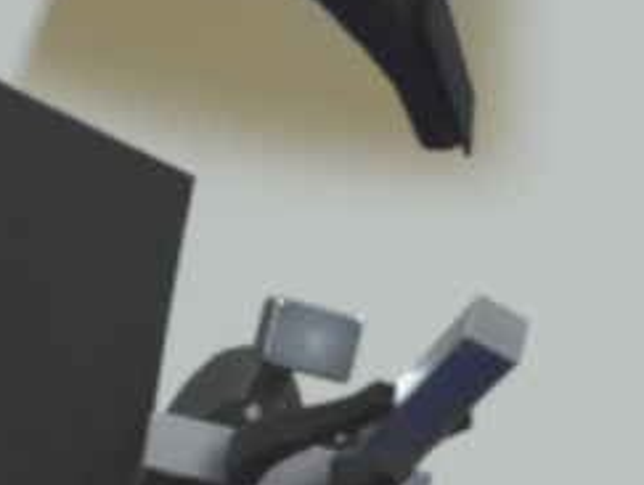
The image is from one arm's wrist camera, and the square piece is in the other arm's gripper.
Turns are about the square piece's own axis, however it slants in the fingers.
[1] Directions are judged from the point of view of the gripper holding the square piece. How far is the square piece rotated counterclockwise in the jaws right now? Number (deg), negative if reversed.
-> 17
